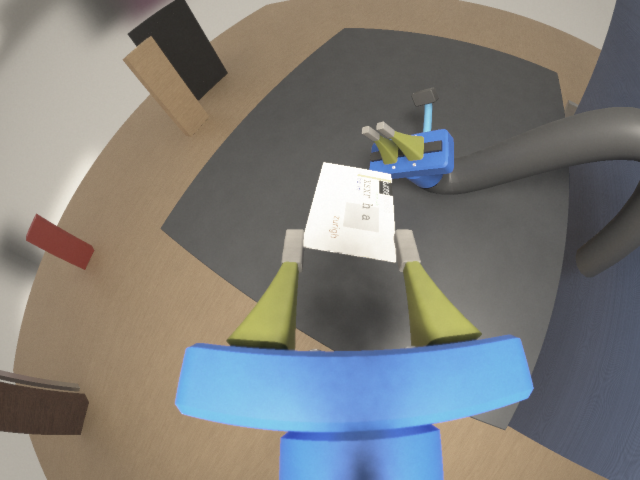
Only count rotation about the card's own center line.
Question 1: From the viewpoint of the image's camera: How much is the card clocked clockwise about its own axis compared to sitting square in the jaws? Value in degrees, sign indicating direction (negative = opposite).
6
